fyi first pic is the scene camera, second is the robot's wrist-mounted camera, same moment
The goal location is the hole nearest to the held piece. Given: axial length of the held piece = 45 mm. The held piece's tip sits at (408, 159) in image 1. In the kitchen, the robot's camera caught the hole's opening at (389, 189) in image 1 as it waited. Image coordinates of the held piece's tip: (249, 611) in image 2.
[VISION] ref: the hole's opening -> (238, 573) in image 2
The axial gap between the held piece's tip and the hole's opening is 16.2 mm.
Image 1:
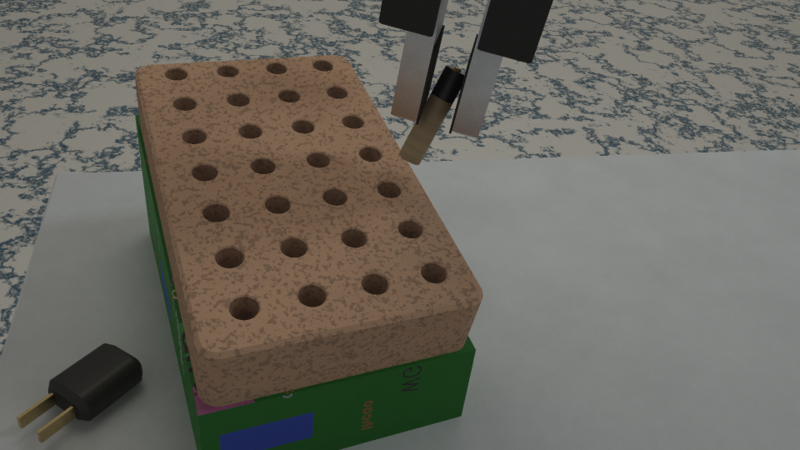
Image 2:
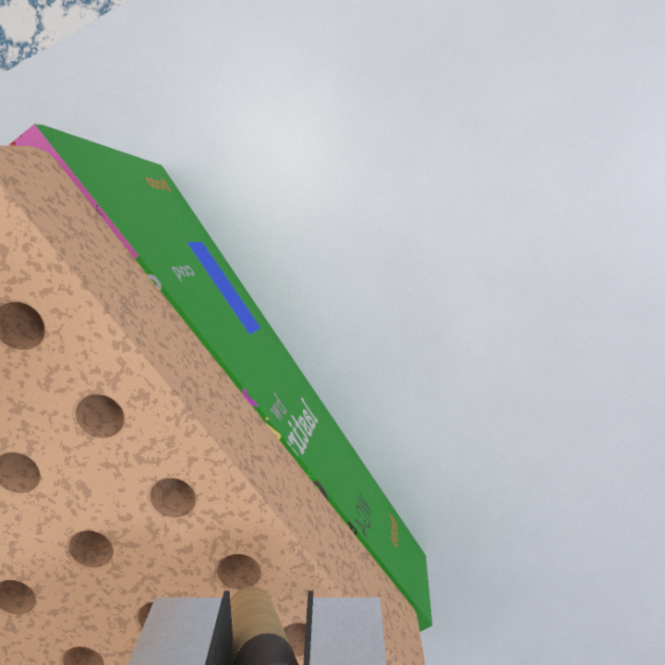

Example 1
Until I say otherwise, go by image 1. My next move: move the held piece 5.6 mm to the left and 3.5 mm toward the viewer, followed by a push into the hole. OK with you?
Not yet. Swing the held piece's tail end 15.6° to the left and 26.9° toward the viewer, pivoting on its tip. Then make that move, and push it straight in.
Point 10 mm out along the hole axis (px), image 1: (392, 172)
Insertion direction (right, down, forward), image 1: [-0.17, 0.71, 0.69]
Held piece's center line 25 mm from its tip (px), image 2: (261, 654)
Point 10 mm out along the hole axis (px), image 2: (231, 604)
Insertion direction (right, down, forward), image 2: [0.00, -0.30, 0.95]
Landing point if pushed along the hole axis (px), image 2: (259, 560)
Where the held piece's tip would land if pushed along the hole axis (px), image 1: (402, 186)
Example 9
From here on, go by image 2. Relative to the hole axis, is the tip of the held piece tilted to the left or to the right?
Left
